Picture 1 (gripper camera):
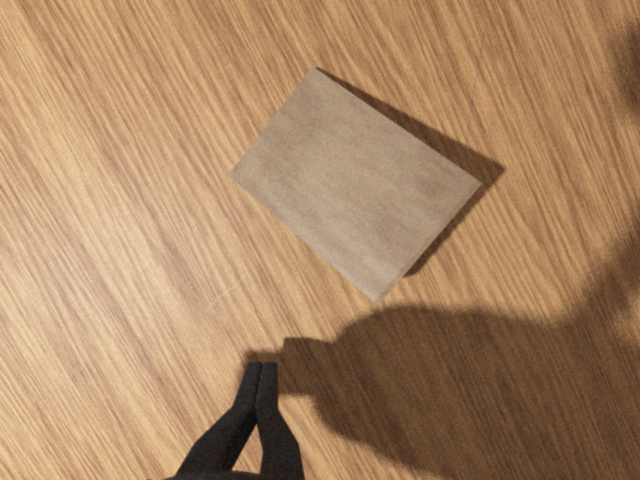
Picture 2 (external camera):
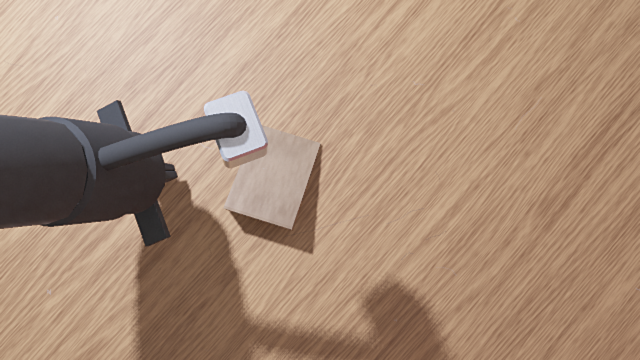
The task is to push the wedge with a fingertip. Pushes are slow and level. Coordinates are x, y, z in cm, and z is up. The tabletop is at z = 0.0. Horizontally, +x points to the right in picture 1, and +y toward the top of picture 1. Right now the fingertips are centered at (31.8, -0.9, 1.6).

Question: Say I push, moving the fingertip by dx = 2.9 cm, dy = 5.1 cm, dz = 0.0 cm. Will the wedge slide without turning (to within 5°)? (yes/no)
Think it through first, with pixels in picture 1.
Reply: The push goes from (263, 372) to (337, 243).
In picture 1, it goes mostly up.
The center of mass is at (361, 196).
The push's line passes through the center of mass.
Pushing up, through the center of mass, slides it with almost no turn.
Answer: yes
